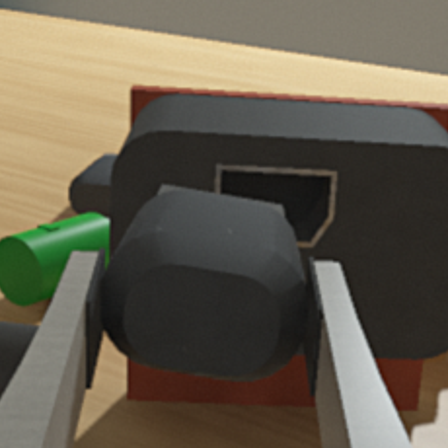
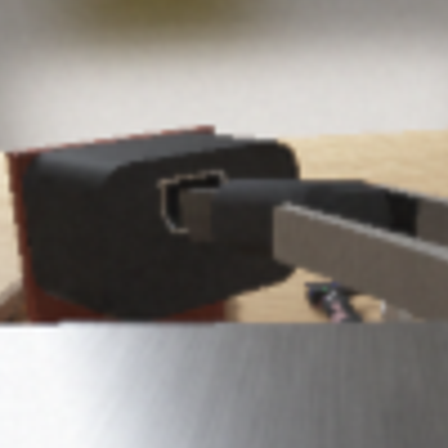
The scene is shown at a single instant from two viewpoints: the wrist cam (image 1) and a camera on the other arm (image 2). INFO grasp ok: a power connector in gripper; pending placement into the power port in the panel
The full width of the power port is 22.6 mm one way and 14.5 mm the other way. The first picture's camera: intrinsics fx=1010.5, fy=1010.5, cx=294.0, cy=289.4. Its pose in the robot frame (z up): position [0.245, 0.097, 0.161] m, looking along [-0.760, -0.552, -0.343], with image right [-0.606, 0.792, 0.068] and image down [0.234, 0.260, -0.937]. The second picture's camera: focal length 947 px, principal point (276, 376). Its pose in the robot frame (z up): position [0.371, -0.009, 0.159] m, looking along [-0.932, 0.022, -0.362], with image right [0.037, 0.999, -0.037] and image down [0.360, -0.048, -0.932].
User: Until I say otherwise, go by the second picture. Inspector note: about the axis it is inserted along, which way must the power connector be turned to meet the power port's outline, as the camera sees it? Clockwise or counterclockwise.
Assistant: counterclockwise

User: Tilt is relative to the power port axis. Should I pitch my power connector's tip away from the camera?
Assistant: No.

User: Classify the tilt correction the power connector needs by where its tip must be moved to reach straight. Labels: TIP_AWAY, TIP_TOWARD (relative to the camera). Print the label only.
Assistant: TIP_TOWARD

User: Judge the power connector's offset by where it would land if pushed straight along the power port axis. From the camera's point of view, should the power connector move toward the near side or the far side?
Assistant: Toward the far side.

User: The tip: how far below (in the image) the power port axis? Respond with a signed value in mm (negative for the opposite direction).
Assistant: 2.3

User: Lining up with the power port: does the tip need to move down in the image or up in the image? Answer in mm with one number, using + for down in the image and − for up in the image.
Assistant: -2.3

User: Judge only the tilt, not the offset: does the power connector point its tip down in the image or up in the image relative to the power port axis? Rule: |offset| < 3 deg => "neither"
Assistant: Down

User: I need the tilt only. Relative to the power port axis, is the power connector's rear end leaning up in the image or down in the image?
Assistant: Up
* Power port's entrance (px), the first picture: (274, 207)
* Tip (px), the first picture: (216, 231)
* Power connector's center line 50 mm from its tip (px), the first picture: (204, 306)
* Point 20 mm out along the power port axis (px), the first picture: (278, 236)
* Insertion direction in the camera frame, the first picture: [-0.05, -0.35, 0.94]
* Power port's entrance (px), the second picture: (194, 202)
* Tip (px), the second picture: (212, 214)
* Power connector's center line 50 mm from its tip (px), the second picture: (341, 221)
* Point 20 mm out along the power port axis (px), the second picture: (237, 210)
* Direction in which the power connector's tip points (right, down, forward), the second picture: [-0.66, -0.16, 0.74]
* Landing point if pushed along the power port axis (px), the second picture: (163, 204)
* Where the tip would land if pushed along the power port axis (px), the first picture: (218, 198)

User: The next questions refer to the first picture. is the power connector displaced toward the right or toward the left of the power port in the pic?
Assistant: toward the left

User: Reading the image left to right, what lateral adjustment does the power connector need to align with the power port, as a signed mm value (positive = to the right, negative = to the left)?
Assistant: +11.3 mm
